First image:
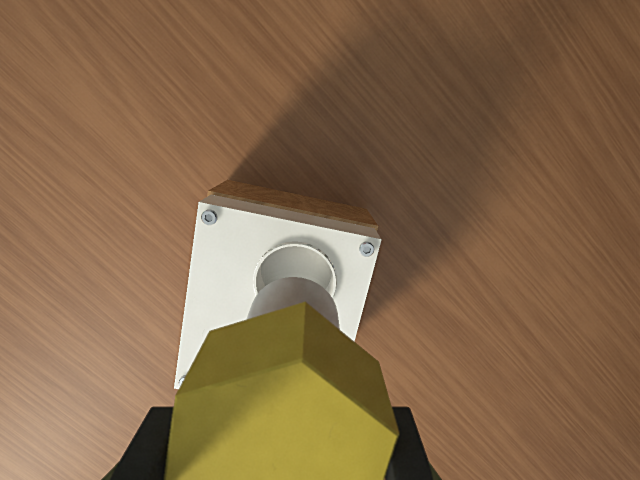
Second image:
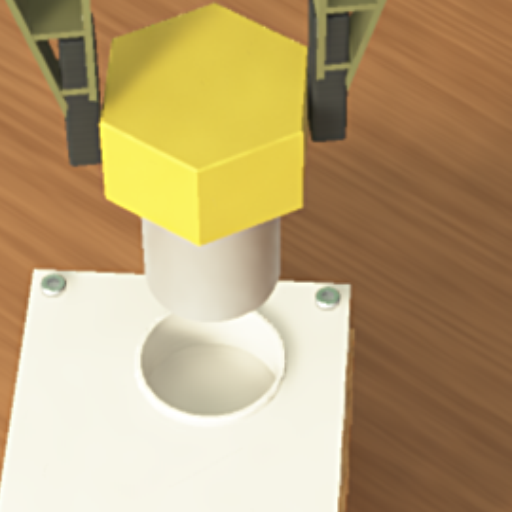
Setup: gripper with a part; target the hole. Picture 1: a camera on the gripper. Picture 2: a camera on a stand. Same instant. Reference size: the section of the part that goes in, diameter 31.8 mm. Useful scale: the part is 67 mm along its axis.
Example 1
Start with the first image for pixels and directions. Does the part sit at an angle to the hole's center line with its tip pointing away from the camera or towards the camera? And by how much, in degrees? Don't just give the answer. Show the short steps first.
If it were straight, the part would be seen about 27° from end-on
It's seen about 27° from end-on
Its back end leans 27 - 27 = 0°
=> 0°
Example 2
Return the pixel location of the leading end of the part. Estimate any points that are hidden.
x=294, y=315
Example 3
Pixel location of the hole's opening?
x=294, y=283
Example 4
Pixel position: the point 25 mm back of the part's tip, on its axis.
x=290, y=353
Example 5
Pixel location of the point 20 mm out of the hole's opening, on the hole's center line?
x=292, y=302
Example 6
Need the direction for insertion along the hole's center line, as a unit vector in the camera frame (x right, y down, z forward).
[-0.02, -0.27, 0.96]
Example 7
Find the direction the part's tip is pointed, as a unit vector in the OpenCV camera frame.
[-0.01, -0.27, 0.96]
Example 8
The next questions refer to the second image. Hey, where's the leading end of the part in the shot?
x=212, y=274
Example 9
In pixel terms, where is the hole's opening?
x=210, y=358
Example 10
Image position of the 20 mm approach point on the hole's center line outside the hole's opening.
x=209, y=309
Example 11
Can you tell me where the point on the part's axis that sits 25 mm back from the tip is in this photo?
x=210, y=206
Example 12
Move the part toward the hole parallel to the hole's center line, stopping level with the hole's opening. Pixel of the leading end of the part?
x=215, y=356
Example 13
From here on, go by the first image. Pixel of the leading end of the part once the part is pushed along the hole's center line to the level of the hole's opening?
x=297, y=282
